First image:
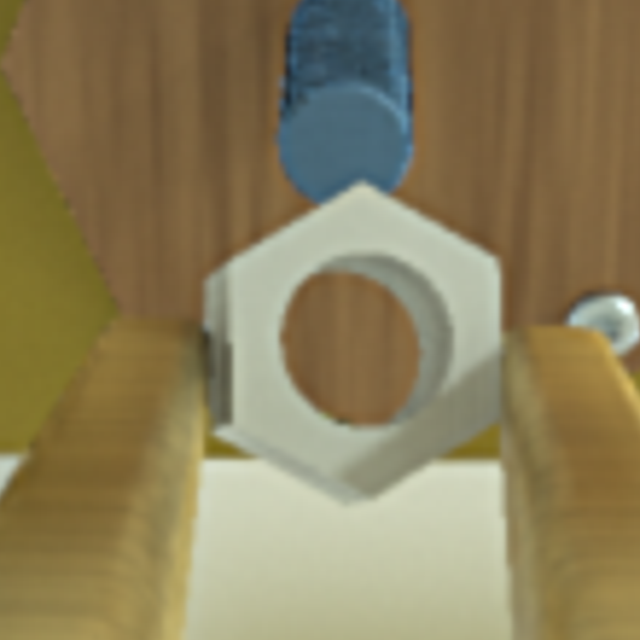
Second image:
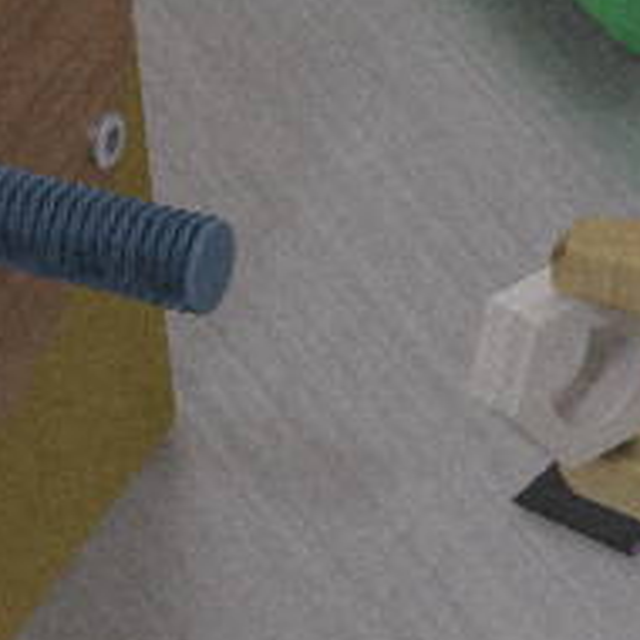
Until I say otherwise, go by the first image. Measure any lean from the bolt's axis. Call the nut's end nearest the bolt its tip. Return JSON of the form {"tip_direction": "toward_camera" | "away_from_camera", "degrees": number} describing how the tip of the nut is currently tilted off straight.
{"tip_direction": "away_from_camera", "degrees": 31}

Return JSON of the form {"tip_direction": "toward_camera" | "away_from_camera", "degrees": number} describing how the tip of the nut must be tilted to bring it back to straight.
{"tip_direction": "toward_camera", "degrees": 31}

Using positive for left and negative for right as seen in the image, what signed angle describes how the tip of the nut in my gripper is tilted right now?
11°
